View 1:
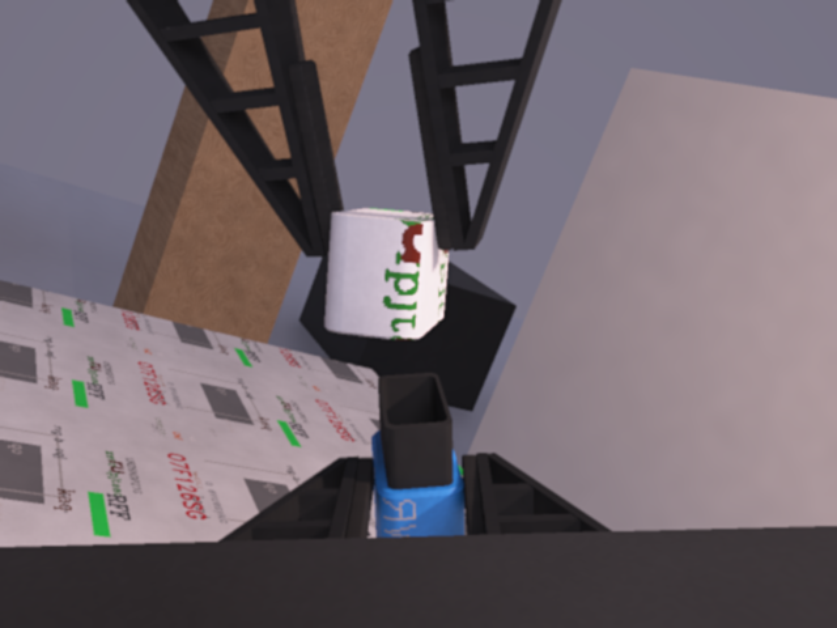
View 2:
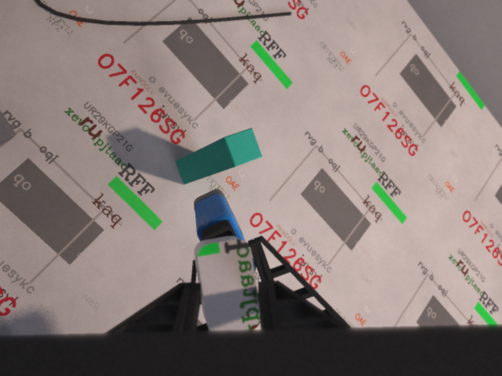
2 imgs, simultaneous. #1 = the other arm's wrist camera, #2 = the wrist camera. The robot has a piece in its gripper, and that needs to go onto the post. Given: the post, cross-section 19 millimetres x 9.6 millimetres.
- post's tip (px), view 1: [413, 398]
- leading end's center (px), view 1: [387, 322]
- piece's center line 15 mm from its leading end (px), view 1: [394, 218]
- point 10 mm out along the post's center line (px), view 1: [410, 335]
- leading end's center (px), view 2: [222, 279]
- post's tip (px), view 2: [229, 259]
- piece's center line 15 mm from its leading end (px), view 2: [229, 287]
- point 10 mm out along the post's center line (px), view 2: [232, 269]
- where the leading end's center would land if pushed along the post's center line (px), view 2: [219, 265]
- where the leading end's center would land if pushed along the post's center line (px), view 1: [390, 401]

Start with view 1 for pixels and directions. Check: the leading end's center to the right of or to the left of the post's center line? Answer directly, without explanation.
left

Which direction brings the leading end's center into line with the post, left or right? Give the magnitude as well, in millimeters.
right, 3 mm

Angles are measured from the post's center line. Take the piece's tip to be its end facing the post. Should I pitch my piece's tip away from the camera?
Yes.

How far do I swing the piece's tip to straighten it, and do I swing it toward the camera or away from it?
9°, away from the camera

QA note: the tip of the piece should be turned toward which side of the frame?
Right

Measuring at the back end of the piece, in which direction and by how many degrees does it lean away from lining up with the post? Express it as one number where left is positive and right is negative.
-6°

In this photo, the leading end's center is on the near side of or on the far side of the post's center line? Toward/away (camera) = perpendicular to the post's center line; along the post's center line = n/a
near side

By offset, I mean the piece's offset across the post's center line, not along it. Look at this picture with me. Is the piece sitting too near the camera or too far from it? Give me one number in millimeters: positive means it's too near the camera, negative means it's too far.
+1 mm

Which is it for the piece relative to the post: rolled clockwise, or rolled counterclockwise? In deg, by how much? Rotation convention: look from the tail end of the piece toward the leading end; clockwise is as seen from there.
clockwise, 18°

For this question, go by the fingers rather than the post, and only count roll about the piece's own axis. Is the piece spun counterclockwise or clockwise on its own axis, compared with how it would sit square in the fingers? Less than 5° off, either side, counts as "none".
counterclockwise

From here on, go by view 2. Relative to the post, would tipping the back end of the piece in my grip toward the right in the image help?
No

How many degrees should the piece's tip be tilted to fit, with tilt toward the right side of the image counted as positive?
5°
